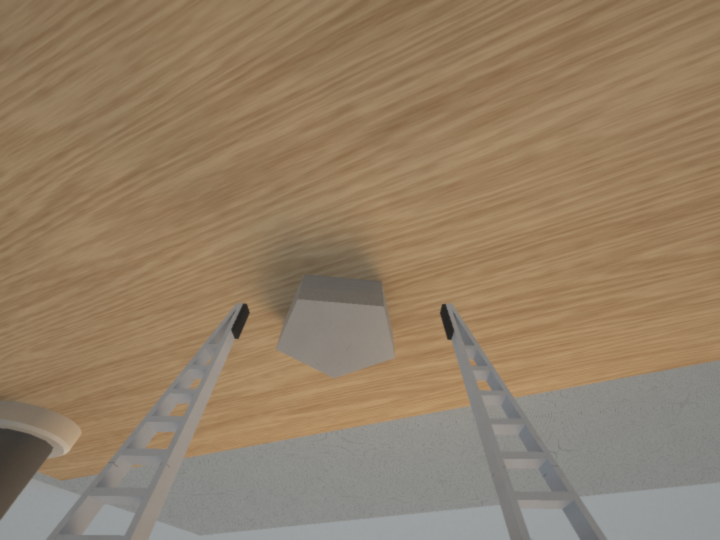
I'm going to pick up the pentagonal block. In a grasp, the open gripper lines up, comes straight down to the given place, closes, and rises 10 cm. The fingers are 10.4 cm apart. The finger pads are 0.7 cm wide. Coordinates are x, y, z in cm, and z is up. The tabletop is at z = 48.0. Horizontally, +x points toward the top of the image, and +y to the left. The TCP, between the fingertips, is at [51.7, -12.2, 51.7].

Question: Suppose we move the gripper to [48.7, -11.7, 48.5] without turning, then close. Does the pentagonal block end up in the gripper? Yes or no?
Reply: Yes

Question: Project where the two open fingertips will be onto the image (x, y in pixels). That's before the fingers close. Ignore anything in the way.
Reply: [266, 306] and [416, 306]
